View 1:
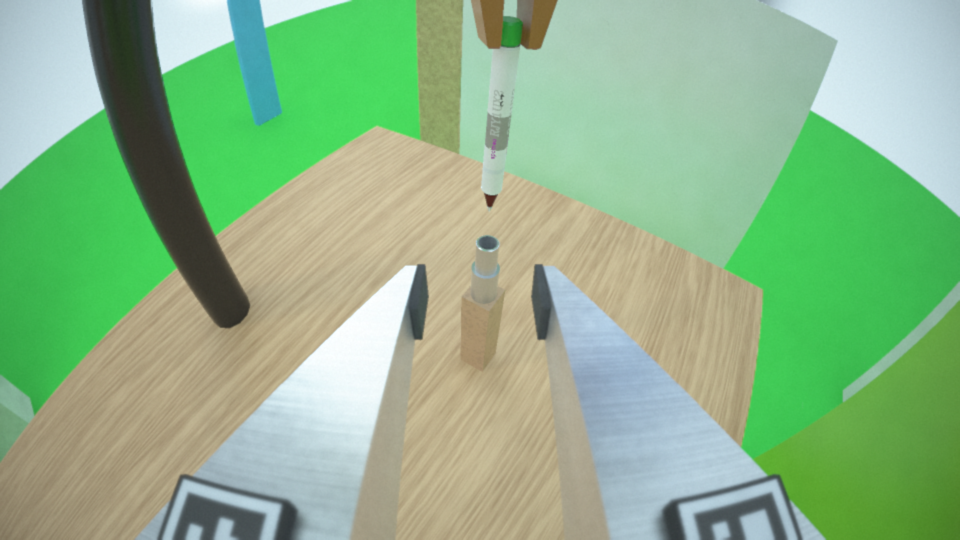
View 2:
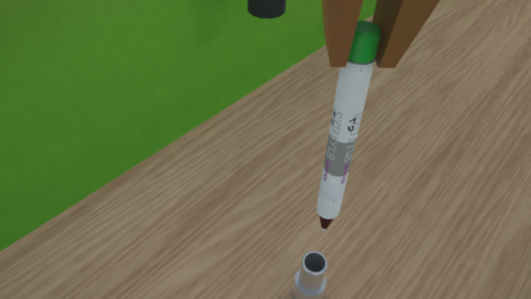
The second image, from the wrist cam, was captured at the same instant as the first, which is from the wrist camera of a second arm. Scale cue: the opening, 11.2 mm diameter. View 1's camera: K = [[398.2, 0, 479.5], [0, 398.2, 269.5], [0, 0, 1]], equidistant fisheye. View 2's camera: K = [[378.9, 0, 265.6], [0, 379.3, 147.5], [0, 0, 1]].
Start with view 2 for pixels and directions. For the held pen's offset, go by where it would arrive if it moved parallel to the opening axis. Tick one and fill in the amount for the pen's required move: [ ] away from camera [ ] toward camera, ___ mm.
Toward camera, 2.8 mm

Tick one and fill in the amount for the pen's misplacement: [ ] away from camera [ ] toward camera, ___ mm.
Away from camera, 2.8 mm

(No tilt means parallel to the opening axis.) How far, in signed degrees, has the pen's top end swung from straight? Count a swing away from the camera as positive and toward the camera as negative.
+4°
